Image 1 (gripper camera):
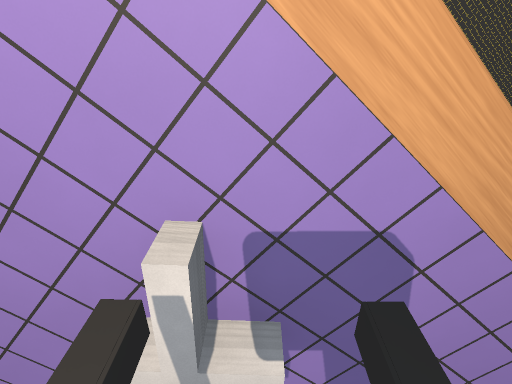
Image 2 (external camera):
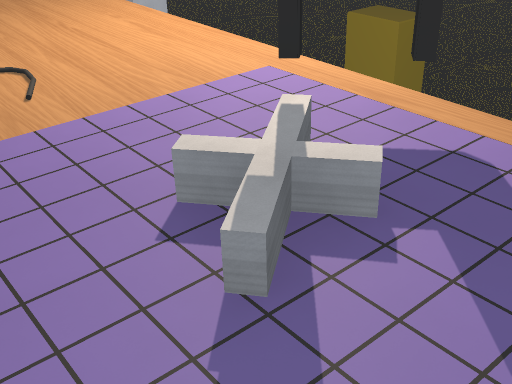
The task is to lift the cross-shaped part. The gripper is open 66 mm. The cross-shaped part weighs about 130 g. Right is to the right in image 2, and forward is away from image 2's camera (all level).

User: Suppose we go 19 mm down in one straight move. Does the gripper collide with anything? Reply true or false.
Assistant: false
